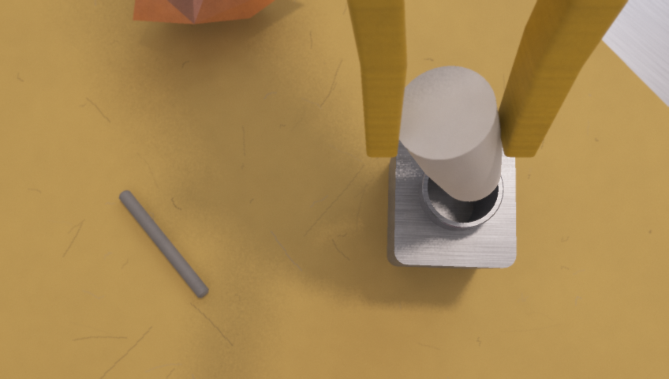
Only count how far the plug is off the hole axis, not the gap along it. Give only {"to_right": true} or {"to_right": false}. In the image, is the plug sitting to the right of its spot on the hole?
{"to_right": false}

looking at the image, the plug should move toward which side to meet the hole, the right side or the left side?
the right side

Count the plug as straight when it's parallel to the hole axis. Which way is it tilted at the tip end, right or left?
right

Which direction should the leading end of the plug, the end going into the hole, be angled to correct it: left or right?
left

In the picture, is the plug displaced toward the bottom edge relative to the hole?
No

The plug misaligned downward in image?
No

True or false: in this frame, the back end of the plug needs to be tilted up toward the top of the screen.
False
